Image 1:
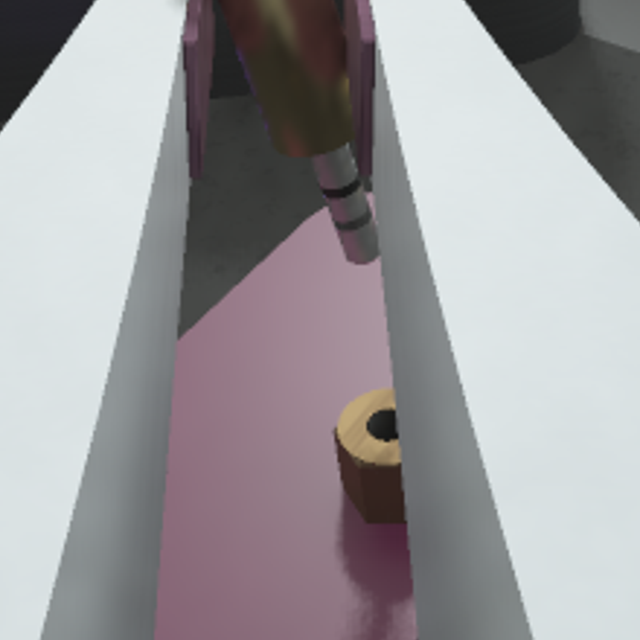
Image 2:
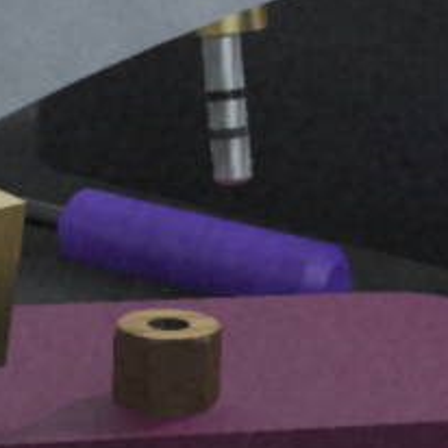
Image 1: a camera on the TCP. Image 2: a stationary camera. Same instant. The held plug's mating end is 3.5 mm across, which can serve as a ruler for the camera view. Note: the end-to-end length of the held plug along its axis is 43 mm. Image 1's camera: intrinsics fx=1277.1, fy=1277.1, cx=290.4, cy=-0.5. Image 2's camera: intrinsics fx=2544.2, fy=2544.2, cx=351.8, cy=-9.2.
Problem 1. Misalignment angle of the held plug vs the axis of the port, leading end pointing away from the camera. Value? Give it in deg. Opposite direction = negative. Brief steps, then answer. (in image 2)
Leading end at (233, 182)
10 mm back along its center line: (223, 74)
If it were straight, that would be at (237, 75)
The difference has a component of 2.3 px further from the camera
At about 2.16 px/mm, that's 2.3 / 2.16 = 1.1 mm
Its upper end leans asin(1.1 / 10) = 6° that way, so its leading end points nearer to the camera
Final answer: -6

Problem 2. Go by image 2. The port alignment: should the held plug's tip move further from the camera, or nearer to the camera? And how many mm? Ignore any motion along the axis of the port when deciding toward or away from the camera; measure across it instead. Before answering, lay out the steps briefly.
Image 2: leading end at (233, 182), port at (168, 324)
Image 1: leading end at (365, 255), port at (389, 424)
Let g be the gap along the axis, d the offset away from image 2's camera, and s the offset to the right in image 2
s ≈ 5.4 mm
In image 2 it looks 13.1 mm out along the axis: 0.96 g + 0.29 d = 13.1
In image 1 it looks -0.1 mm across the axis (right is positive): -0.62 d + 0.78 s = -0.1
Solving: g = 11.5 mm, d = 7.0 mm
Final answer: Nearer, 7.0 mm

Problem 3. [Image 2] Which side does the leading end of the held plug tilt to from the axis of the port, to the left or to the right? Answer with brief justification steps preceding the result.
Leading end at (233, 182)
10 mm back along its center line: (223, 74)
If it were straight, that would be at (237, 75)
The difference has a component of 14.0 px to the left
At about 10.97 px/mm, that's 14.0 / 10.97 = 1.3 mm
Its upper end leans asin(1.3 / 10) = 7° that way, so its leading end points to the right
Final answer: Right
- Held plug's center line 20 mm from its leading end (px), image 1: (299, 66)
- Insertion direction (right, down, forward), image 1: [0.13, 0.90, 0.42]
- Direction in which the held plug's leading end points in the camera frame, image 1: [0.30, 0.86, 0.41]
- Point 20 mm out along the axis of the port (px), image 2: (176, 106)
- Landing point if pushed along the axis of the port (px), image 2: (228, 304)
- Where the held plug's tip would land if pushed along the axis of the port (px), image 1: (379, 357)
